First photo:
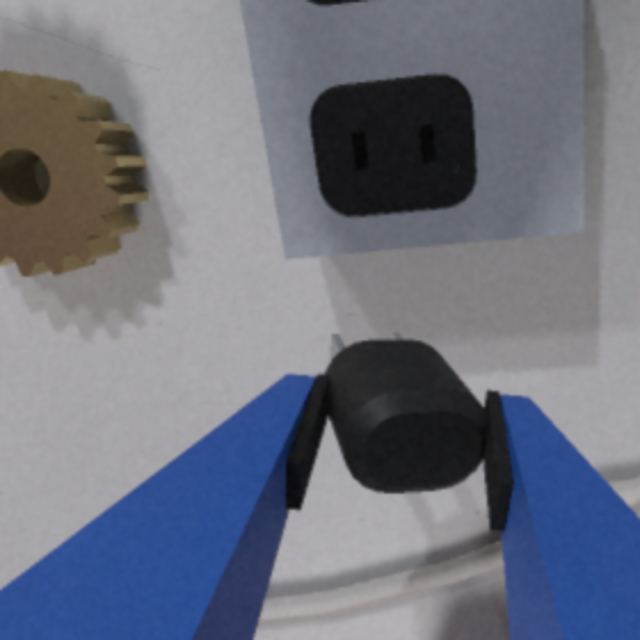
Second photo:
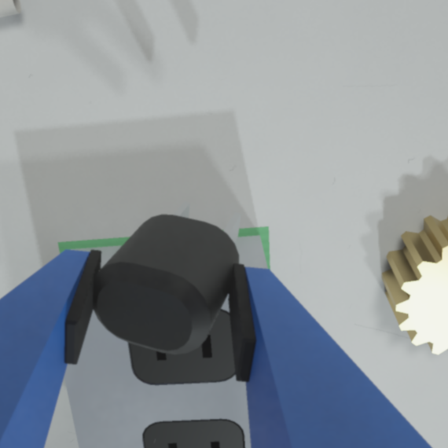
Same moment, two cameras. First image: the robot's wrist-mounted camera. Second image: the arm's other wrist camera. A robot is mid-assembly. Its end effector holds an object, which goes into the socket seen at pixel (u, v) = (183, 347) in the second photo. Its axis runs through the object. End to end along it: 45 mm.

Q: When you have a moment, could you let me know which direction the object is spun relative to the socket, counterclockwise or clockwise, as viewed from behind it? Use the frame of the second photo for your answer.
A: Clockwise

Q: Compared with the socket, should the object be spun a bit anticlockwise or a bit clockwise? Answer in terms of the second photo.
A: anticlockwise

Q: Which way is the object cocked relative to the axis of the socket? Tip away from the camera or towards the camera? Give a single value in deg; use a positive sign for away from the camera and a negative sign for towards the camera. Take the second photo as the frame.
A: -2

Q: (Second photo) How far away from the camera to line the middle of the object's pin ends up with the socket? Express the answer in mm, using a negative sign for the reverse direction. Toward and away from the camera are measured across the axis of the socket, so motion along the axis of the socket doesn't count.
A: 39.4

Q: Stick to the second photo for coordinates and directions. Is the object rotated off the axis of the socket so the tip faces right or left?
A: Right

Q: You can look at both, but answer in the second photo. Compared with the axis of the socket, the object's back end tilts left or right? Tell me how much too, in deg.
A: 17 degrees left
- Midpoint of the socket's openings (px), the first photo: (394, 149)
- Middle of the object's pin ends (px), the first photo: (364, 346)
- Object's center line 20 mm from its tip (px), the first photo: (385, 384)
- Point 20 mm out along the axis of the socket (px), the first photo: (386, 166)
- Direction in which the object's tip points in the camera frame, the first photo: [-0.23, -0.37, 0.90]
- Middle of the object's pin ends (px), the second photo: (211, 218)
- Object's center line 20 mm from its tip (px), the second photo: (186, 254)
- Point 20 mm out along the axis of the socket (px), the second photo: (181, 394)
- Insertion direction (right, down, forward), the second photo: [0.07, -0.42, 0.91]
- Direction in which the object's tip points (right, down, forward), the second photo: [0.36, -0.43, 0.83]
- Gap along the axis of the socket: 2.3 mm
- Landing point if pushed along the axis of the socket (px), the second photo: (211, 214)
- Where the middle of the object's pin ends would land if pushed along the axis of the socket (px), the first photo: (365, 342)

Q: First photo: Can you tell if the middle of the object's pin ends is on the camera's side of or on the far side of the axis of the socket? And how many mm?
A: 39.7 mm to the far side
